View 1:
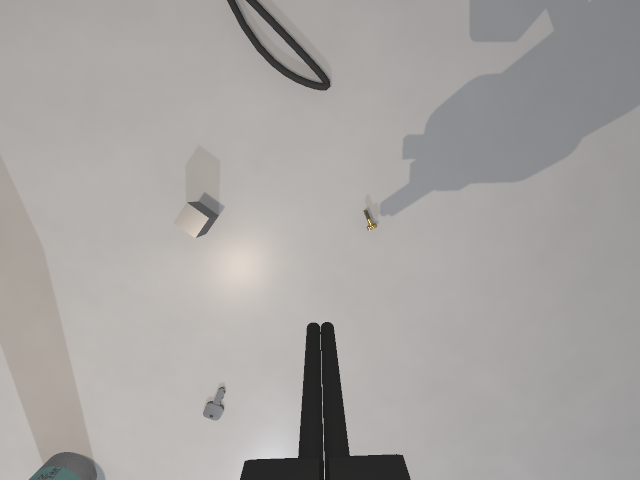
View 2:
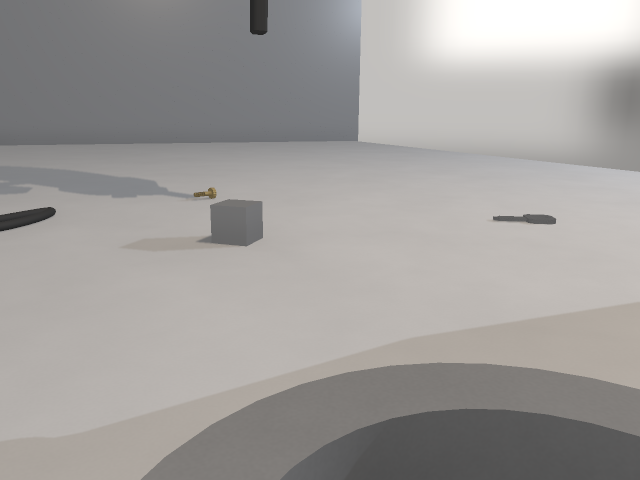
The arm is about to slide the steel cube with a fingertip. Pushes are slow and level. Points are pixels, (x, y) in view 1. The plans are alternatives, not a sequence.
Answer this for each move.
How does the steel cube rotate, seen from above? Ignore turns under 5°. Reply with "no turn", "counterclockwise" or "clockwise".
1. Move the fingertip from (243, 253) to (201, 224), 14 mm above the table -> no turn
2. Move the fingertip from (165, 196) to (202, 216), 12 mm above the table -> clockwise
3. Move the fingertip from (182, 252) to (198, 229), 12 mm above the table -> counterclockwise
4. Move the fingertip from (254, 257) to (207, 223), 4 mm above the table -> no turn
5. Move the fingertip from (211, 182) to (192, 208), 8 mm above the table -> counterclockwise
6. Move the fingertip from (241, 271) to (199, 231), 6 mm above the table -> clockwise
